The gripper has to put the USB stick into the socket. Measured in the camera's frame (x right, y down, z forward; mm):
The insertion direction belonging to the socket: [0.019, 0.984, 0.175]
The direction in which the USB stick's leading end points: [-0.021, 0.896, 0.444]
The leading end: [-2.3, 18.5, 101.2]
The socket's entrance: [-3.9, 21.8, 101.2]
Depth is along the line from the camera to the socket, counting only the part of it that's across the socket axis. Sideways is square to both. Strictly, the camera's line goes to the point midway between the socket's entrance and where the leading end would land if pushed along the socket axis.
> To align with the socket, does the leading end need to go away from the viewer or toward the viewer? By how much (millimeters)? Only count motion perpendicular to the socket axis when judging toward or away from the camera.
Toward, 0.5 mm

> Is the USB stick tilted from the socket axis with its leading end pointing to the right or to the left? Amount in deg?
Left, 2°

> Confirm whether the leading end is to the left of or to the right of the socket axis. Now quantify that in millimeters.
Right, 1.6 mm

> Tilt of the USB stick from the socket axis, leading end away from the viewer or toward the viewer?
Away
